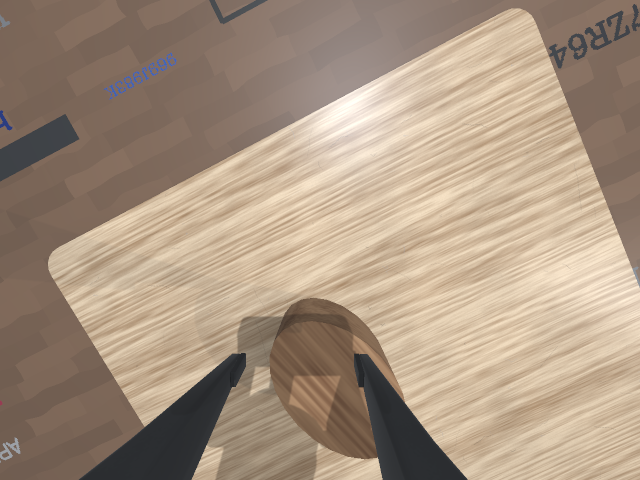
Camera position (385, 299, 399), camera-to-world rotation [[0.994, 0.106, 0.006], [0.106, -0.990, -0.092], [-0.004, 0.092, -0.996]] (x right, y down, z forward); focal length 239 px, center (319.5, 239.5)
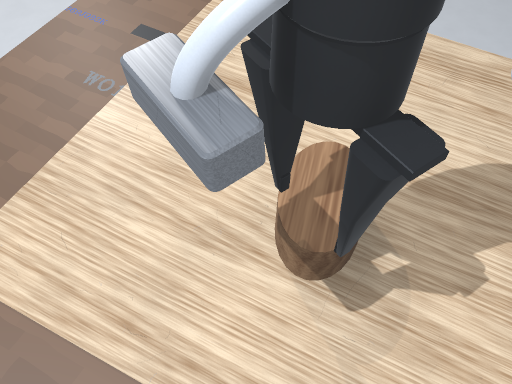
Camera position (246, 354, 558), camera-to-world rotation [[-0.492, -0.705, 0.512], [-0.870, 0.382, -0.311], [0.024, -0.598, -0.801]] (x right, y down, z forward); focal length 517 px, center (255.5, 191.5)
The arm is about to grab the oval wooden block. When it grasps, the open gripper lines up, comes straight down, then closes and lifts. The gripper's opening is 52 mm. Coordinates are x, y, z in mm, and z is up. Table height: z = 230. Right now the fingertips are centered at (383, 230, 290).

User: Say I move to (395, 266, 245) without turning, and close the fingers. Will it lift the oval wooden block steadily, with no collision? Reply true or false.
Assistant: false

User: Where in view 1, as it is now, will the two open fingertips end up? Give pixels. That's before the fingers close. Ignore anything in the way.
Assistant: (290, 269) and (369, 269)

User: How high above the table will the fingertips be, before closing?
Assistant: 15 mm

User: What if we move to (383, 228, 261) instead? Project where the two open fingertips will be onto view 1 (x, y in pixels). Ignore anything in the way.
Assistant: (260, 334) and (347, 334)

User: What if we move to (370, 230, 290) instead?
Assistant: (219, 356) and (327, 356)

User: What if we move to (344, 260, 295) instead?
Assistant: (162, 293) and (278, 294)

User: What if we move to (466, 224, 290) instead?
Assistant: (415, 389) and (521, 389)

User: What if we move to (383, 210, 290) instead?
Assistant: (243, 397) and (349, 397)

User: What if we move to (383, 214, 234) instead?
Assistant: (268, 335) and (340, 335)

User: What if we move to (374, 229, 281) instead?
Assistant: (234, 349) and (334, 349)

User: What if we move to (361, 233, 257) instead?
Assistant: (228, 320) and (312, 320)
